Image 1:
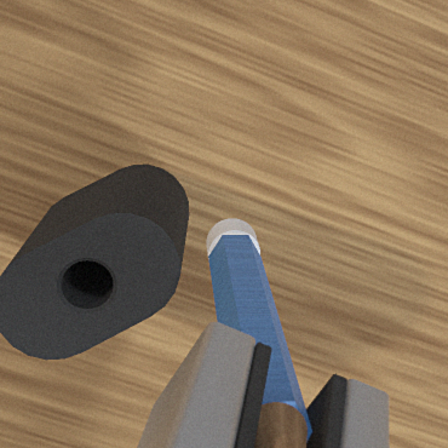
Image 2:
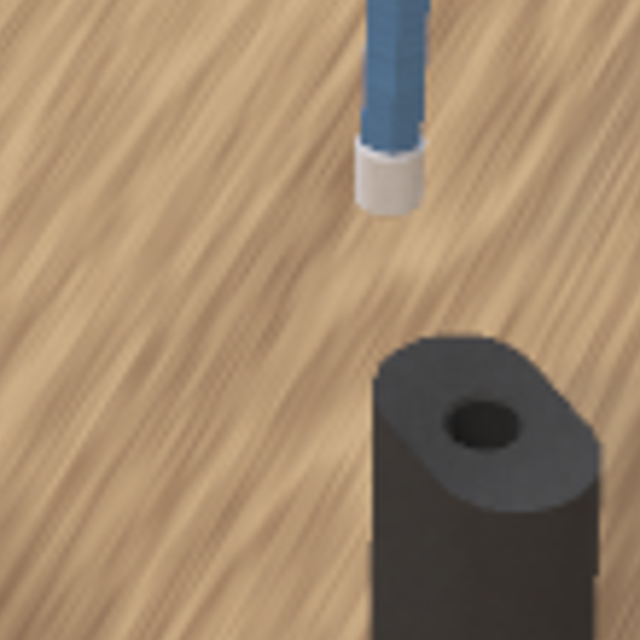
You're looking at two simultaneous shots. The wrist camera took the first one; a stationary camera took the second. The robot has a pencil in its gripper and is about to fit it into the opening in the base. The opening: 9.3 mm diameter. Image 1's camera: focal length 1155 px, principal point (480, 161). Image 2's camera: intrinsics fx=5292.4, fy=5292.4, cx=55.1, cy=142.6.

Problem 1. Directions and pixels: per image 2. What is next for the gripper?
Swing the pencil's tail end 3 degrees towards the camera, pivoting on its leading end. Move the pencil 12.5 mm right and 25.6 mm towards the camera. Then push it straight in.
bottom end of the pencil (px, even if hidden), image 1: (231, 240)
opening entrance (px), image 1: (86, 285)
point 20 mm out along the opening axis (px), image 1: (73, 317)
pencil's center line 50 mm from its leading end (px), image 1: (252, 335)
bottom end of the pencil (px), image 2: (388, 202)
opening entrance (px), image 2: (484, 421)
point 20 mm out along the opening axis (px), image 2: (488, 297)
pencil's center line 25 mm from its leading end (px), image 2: (396, 38)
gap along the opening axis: 13.7 mm
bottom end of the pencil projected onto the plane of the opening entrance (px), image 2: (387, 286)
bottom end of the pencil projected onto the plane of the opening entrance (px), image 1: (231, 224)

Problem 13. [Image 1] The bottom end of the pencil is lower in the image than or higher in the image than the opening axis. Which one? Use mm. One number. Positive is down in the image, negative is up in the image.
-10.4

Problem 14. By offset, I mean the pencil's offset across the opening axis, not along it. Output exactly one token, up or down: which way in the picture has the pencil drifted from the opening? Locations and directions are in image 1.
up
